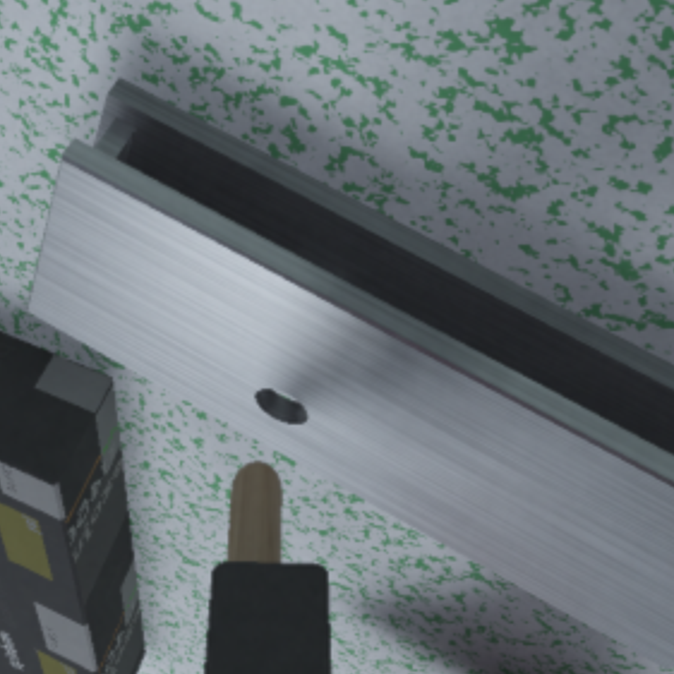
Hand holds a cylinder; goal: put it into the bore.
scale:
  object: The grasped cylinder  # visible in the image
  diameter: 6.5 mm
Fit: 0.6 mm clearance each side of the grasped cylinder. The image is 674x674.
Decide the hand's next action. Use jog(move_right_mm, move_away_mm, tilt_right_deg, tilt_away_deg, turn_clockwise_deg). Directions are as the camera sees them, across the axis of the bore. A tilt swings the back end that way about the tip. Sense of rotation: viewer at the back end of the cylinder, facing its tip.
jog(0.2, -2.5, -18, 11, 0)
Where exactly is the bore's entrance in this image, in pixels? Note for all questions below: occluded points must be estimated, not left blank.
(281, 406)
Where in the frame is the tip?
(257, 465)
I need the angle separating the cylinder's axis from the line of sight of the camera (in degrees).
58
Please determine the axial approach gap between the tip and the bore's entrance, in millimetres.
6.8
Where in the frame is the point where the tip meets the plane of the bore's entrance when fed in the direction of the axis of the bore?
(276, 414)
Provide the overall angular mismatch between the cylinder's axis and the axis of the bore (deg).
21
